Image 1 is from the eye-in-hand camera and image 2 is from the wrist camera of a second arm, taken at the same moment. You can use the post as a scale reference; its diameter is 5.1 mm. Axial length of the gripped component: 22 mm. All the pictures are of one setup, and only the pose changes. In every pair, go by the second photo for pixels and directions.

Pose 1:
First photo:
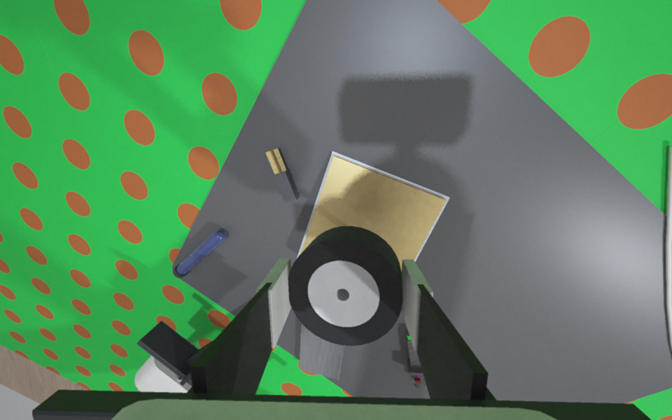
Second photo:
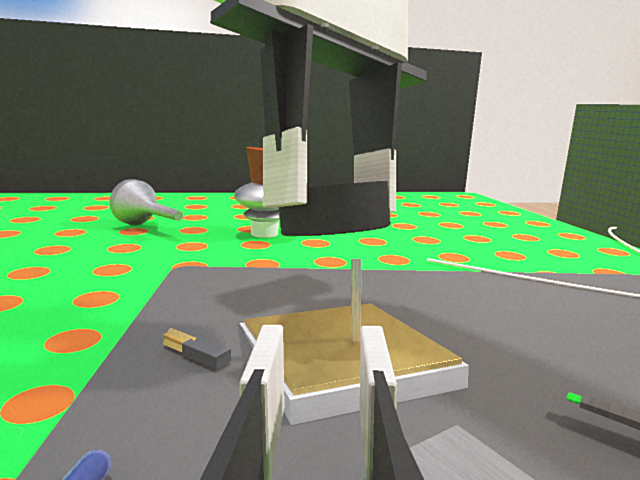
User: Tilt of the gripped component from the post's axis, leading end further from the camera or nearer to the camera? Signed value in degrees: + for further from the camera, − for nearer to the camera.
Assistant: -4.0
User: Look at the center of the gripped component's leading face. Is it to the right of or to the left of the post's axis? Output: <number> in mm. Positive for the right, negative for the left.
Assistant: -10
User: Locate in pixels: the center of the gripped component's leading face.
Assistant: (335, 230)
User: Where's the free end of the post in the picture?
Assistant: (356, 259)
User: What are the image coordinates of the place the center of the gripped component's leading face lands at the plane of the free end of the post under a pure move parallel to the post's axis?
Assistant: (335, 258)

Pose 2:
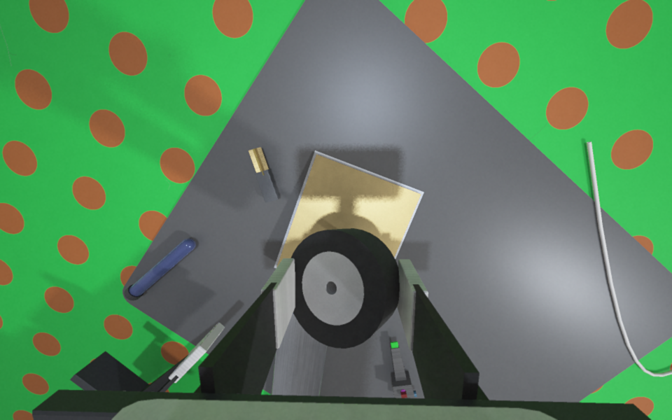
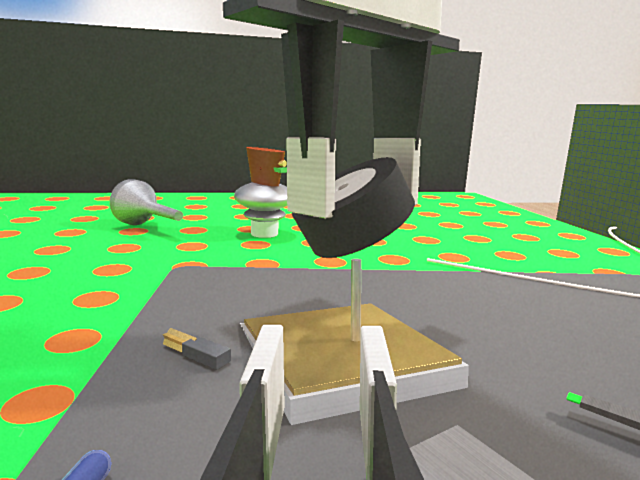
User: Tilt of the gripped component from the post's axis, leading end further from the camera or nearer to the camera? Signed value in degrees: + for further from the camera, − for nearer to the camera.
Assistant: 15.1
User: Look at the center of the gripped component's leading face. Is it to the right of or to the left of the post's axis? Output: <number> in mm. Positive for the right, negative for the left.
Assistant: 3
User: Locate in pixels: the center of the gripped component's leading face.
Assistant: (363, 225)
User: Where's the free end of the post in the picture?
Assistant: (356, 259)
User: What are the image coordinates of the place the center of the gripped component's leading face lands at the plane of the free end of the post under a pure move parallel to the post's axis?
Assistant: (362, 260)
